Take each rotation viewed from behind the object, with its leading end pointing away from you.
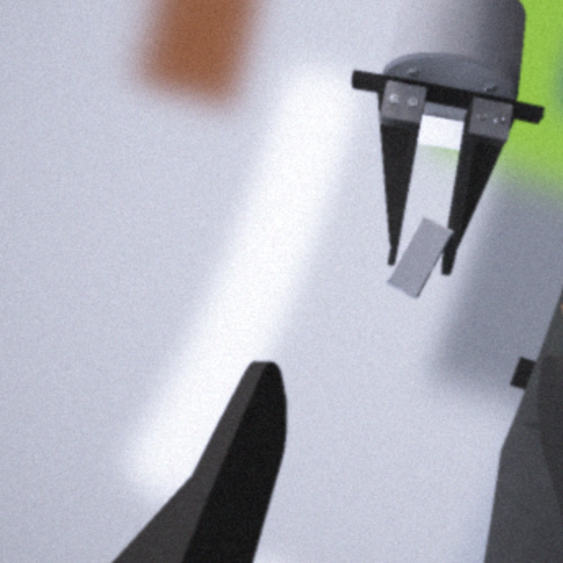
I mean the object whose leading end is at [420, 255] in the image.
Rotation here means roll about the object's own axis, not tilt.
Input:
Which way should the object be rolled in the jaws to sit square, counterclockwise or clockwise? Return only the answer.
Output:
clockwise
